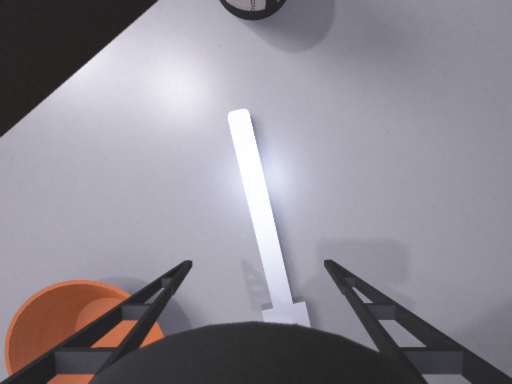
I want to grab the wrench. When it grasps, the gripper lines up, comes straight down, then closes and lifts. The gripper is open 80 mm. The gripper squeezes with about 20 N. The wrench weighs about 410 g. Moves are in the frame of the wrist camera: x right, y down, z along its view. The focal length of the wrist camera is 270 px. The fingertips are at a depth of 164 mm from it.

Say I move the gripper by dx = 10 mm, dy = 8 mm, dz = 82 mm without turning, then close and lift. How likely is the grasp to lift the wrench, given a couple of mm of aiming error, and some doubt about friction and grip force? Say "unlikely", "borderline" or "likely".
borderline
